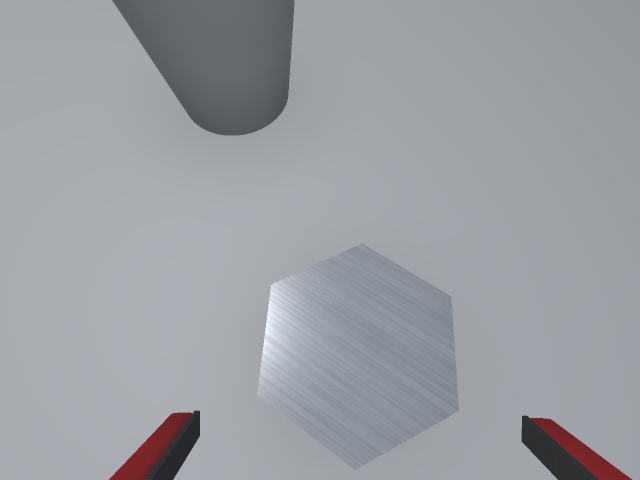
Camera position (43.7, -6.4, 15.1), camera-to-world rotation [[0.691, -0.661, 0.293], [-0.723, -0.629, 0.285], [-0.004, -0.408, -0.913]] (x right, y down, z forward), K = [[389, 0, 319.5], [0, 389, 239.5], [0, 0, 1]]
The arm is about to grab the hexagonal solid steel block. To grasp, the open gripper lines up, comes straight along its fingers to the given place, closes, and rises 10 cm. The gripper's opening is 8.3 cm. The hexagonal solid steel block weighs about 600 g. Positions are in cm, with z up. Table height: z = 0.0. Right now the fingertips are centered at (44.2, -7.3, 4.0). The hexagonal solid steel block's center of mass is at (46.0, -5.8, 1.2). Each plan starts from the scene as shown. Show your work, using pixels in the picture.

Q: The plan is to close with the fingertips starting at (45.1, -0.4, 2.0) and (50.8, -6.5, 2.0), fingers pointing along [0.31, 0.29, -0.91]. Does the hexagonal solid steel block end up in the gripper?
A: Open fingertips: (229, 258) and (459, 258)
Their height above the table: 2.0 cm
Way in: clear.
The fingers overlap it by 0.5 cm from their tips.
They meet a corner or a slope.
That's too steep for friction to hold.
Answer: No.

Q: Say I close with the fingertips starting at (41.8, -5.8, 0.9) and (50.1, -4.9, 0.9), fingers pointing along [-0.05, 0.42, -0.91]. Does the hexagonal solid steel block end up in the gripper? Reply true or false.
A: Open fingertips: (269, 446) and (406, 257)
Their height above the table: 0.9 cm
Way in: clear.
The fingers overlap it by 1.8 cm from their tips.
Width at the pads: 6.1 cm
Once gripped, the pads press on it head-on.
Weight: about 600 g
Center of mass: (356, 349)
The pads can hold that.
Answer: true

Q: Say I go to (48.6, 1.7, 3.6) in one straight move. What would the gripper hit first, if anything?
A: Path of the gripper's tip: (360, 425) to (255, 141)
Height above the table: 4.0 cm to 3.6 cm
Nothing is in the way.
Answer: Nothing

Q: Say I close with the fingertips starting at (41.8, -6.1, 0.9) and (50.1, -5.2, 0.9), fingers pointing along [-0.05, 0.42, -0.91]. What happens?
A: Open fingertips: (275, 451) and (412, 260)
Their height above the table: 0.9 cm
Way in: clear.
The fingers overlap it by 1.8 cm from their tips.
Width at the pads: 6.1 cm
Once gripped, the pads press on it head-on.
Weight: about 600 g
Center of mass: (356, 349)
The pads can hold that.
Answer: It's held firmly, and lifts cleanly.

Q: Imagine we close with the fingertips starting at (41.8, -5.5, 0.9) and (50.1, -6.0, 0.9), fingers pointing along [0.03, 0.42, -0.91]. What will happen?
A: Open fingertips: (261, 437) and (430, 274)
Their height above the table: 0.9 cm
Way in: clear.
The fingers overlap it by 1.8 cm from their tips.
Width at the pads: 6.5 cm
Once gripped, the pads press on it about 15° from head-on.
Weight: about 600 g
Center of mass: (356, 349)
The pads can hold that.
Answer: It's held firmly, and lifts cleanly.
